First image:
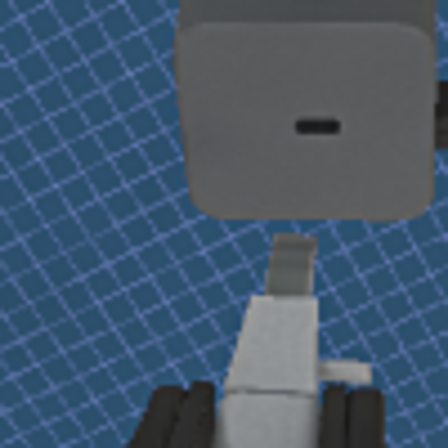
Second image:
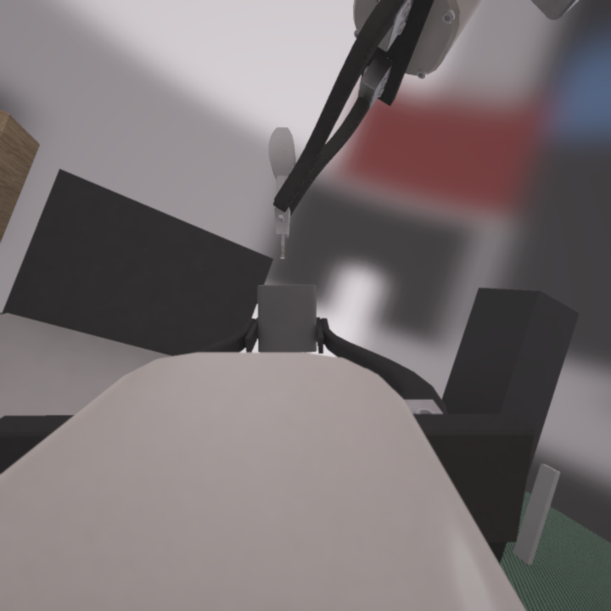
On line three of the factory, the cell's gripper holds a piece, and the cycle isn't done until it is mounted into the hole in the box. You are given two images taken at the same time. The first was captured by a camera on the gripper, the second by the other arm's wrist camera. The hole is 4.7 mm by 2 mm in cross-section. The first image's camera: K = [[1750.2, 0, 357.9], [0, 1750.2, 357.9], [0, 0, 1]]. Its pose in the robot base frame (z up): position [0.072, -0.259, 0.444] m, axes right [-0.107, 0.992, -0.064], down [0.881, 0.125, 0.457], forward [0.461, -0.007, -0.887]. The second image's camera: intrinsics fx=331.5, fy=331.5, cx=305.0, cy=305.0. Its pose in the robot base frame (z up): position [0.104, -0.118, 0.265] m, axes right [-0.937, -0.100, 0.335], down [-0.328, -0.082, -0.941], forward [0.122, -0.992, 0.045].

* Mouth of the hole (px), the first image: [317, 126]
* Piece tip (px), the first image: [295, 240]
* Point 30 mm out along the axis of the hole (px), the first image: [301, 342]
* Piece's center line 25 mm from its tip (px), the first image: [268, 436]
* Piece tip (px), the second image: [282, 258]
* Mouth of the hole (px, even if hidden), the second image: [288, 286]
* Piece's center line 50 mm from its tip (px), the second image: [282, 153]
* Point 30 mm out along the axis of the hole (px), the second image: [288, 221]
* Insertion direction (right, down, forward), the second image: [0.00, 1.00, -0.02]
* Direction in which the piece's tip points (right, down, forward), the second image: [0.00, 1.00, -0.06]
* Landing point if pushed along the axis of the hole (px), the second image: [282, 287]
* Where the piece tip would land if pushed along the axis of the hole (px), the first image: [302, 149]
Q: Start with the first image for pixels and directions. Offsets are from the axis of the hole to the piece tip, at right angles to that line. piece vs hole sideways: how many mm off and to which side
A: 1 mm, left
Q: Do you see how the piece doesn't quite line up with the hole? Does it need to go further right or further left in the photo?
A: It needs to go further right.
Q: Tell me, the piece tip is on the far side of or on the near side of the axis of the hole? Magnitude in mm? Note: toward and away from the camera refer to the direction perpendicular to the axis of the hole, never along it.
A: Far side, 3 mm
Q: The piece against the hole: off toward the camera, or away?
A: away
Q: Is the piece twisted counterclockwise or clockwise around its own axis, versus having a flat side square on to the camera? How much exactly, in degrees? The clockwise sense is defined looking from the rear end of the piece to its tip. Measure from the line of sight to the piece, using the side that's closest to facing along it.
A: Hard to tell from this view: probably between 2 degrees counterclockwise and 33 degrees counterclockwise. I'd look again from closer, or from another side.
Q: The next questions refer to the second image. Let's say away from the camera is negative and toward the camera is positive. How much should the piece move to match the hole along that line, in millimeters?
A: +2 mm
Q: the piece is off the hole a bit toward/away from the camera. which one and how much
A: away, 2 mm
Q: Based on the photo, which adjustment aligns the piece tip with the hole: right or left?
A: Right
